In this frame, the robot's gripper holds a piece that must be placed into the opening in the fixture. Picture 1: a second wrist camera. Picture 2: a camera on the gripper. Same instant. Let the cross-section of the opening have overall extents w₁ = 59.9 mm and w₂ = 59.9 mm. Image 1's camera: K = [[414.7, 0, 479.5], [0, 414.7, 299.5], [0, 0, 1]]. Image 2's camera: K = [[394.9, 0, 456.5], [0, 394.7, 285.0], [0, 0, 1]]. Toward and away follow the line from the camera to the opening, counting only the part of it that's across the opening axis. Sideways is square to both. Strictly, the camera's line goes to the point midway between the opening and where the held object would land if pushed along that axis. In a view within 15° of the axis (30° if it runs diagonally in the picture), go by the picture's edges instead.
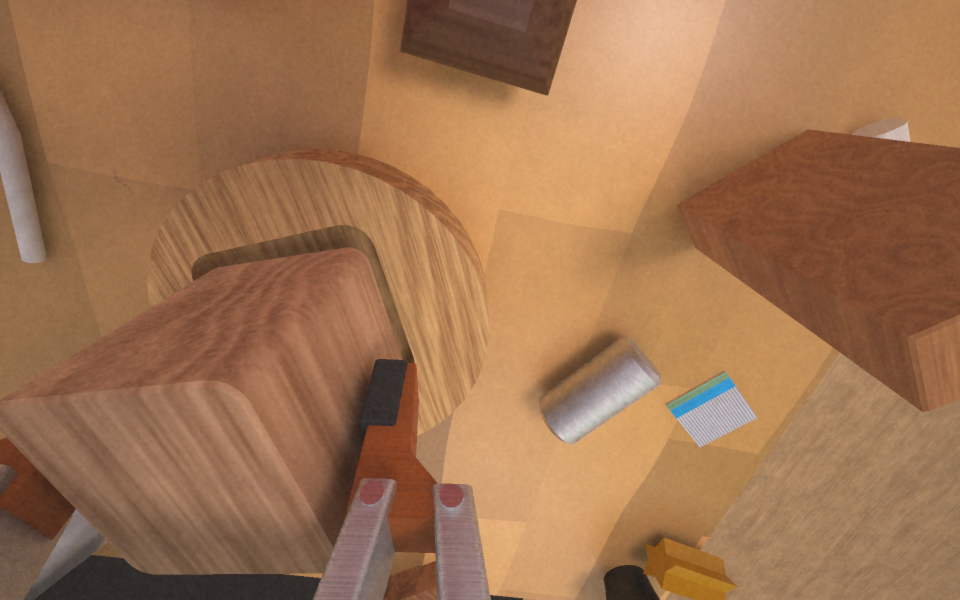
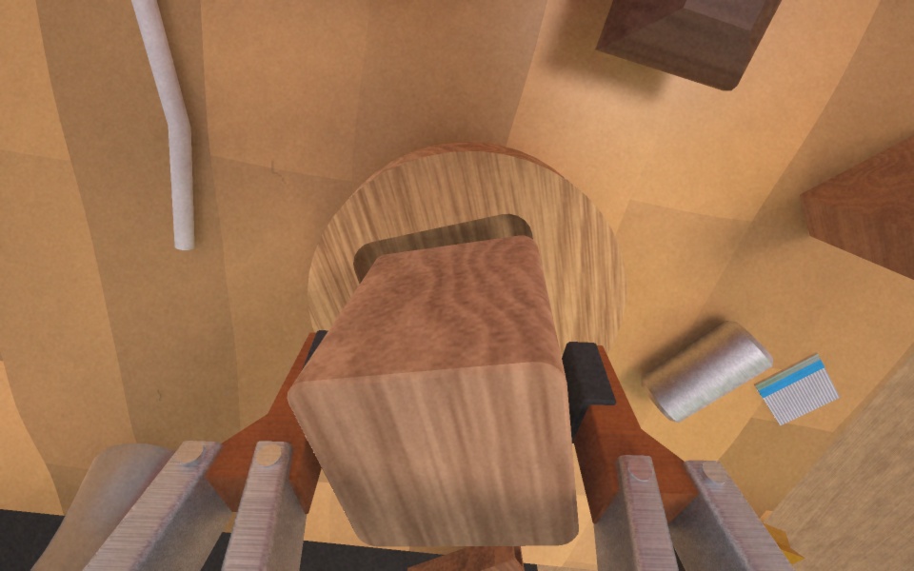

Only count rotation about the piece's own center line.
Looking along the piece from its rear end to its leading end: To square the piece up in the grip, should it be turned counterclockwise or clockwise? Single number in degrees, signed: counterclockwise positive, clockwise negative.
-14.0
